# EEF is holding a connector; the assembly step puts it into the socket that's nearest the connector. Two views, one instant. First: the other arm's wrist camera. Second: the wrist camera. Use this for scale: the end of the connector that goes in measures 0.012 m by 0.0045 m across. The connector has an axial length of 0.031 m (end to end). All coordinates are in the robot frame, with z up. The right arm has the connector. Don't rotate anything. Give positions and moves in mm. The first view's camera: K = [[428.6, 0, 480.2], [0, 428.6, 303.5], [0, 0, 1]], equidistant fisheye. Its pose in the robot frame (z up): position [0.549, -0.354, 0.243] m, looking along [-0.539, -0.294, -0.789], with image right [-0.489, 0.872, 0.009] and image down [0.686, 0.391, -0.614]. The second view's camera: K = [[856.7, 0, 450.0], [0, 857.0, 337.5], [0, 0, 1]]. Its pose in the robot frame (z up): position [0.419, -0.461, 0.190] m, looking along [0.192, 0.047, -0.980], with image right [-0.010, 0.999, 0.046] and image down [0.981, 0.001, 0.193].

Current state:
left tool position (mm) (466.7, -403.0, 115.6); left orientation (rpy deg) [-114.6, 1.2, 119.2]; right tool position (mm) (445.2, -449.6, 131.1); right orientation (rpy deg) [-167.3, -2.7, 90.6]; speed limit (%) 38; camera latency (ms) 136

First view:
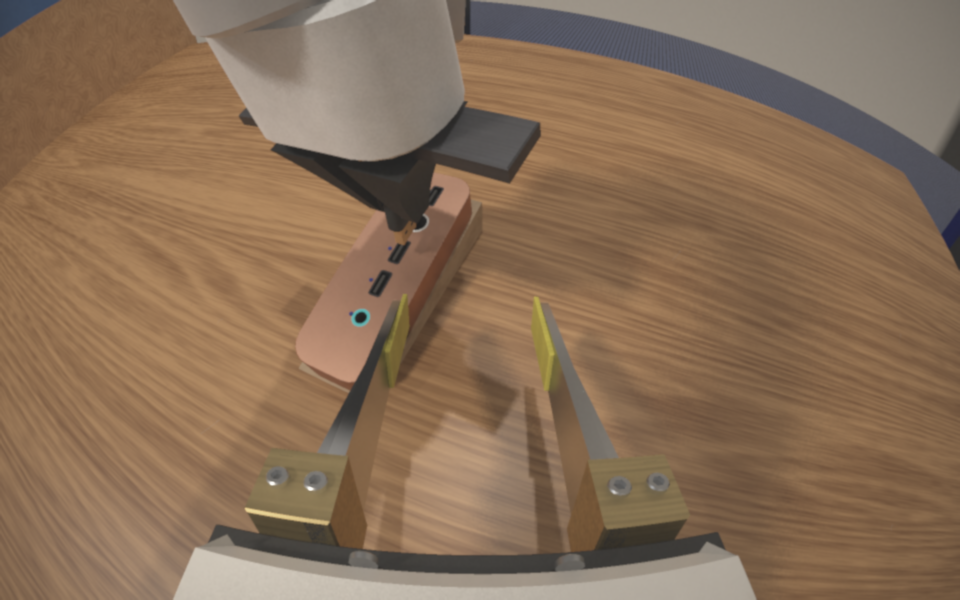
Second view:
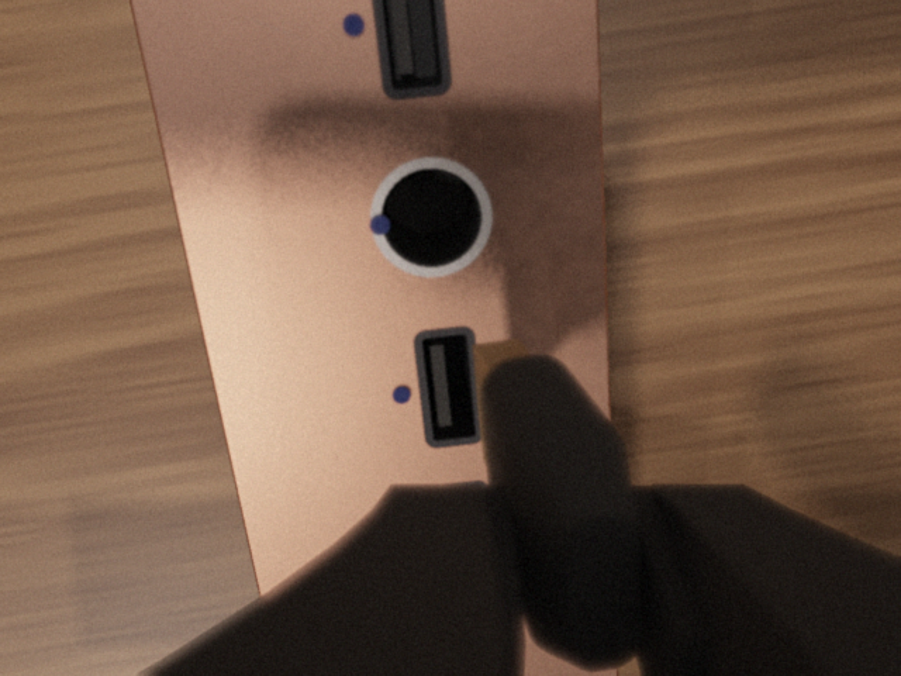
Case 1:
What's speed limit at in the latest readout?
38%
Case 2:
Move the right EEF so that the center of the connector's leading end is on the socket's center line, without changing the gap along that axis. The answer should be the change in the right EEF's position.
(3.8, -4.1, -0.6)
